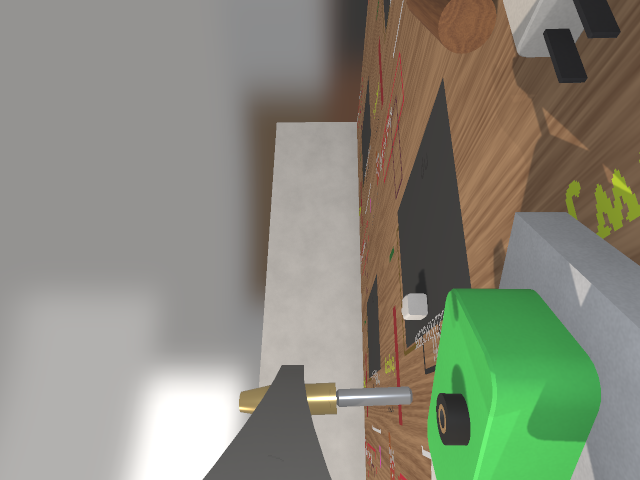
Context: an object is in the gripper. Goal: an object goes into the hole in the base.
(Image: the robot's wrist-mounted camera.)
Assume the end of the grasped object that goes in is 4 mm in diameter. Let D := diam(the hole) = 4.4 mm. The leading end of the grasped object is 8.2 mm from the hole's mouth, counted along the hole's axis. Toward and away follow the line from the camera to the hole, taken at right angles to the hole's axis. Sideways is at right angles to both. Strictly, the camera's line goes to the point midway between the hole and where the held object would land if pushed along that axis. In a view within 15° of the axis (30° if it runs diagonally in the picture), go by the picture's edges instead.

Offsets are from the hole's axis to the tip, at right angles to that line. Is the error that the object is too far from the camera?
No
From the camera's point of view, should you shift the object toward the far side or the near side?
The far side
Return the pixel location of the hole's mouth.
(442, 418)
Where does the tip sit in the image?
(411, 395)
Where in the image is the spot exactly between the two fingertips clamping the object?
(293, 387)
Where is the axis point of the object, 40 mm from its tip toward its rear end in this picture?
(244, 401)
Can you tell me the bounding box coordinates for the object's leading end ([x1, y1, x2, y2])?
[410, 389, 412, 401]
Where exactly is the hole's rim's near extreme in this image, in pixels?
(444, 418)
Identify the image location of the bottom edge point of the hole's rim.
(443, 428)
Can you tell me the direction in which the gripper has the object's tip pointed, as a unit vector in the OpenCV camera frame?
[1.00, -0.05, -0.02]
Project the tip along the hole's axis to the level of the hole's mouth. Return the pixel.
(446, 395)
